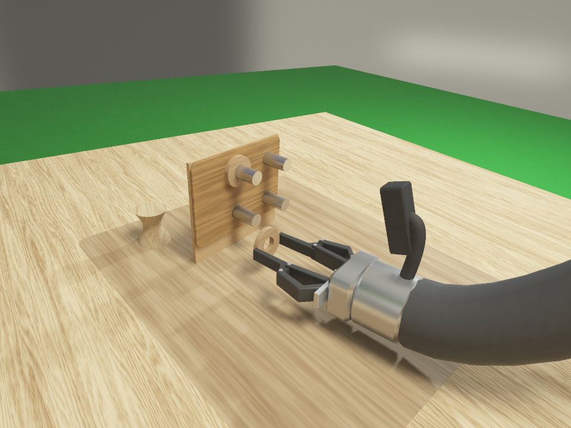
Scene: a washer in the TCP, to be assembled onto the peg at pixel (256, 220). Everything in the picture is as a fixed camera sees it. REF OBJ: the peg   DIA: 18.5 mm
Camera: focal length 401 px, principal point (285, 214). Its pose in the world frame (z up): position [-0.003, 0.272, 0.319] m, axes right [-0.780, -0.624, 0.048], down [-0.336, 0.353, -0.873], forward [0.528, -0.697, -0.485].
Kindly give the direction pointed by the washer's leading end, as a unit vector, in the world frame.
[1.00, 0.00, -0.07]

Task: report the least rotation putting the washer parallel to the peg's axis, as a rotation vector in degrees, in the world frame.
[0, -4, 0]

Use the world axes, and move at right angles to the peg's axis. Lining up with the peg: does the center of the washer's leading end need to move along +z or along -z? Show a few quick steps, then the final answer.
Move down in the image ≈ -20.7 mm, along [0.00, 0.63, -0.77]
Move farther from the camera ≈ 12.5 mm, along [0.00, -0.77, -0.63]
z: -20.7 × -0.77 + 12.5 × -0.63 = 8.1 mm
So: +z

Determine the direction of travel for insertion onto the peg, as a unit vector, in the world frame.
[1.00, 0.00, 0.00]

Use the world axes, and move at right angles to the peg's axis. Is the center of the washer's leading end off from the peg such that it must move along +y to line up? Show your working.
Move down in the image ≈ -20.7 mm, along [0.00, 0.63, -0.77]
Move farther from the camera ≈ 12.5 mm, along [0.00, -0.77, -0.63]
y: -20.7 × 0.63 + 12.5 × -0.77 = -22.7 mm
So: no

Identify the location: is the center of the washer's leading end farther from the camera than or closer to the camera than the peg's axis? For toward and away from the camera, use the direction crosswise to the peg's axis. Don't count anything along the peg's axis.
closer

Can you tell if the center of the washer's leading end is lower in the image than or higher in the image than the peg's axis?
lower

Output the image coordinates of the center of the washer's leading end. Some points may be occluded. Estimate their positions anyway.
(264, 242)

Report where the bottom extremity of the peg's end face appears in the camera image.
(253, 227)

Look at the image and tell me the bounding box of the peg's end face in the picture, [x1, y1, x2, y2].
[251, 214, 261, 227]

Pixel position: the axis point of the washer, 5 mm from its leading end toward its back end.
(267, 243)

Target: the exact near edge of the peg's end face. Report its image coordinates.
(252, 218)

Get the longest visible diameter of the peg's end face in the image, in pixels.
14

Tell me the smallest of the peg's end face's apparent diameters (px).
8

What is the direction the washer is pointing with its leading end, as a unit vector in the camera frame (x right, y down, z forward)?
[-0.78, -0.27, 0.56]

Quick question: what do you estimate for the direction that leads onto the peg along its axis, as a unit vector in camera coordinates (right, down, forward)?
[-0.78, -0.34, 0.53]

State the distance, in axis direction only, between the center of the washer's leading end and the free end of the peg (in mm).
34.6

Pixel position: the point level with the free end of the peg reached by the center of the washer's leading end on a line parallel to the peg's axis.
(244, 232)

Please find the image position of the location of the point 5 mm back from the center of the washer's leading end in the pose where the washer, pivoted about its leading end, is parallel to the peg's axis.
(267, 244)

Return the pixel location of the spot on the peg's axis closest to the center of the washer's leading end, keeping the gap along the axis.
(276, 230)
